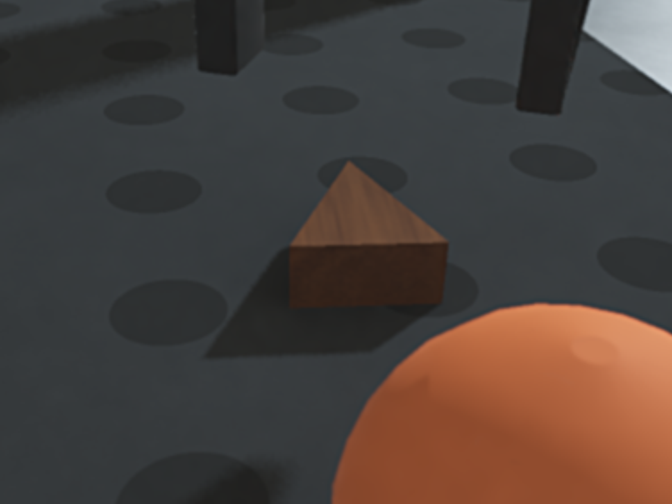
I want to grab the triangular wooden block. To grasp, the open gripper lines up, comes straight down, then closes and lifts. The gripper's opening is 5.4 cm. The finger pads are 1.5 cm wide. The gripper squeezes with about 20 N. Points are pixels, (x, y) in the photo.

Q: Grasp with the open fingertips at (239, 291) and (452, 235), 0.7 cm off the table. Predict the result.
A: It's held firmly, and lifts cleanly.
